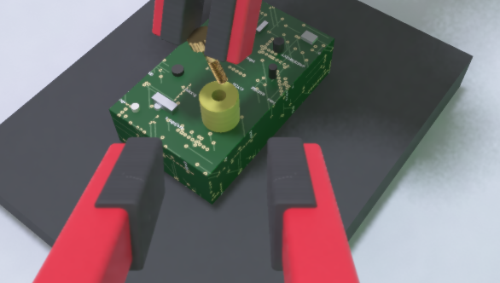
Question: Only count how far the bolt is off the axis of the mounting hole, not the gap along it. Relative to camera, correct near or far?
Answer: Near

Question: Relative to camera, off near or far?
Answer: Far

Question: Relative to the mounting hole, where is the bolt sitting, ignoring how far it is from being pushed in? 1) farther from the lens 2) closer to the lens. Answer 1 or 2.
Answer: 1

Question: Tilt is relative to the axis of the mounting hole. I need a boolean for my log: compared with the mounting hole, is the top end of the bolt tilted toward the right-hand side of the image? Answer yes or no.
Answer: no

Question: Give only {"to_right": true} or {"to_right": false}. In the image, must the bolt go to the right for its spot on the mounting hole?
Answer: {"to_right": false}

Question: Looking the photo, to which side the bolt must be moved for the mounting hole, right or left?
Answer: Left

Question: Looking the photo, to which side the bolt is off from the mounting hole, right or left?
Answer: Right

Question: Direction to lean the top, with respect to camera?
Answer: Toward the camera.

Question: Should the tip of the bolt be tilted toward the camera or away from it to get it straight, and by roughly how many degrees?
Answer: Away from the camera, 13°
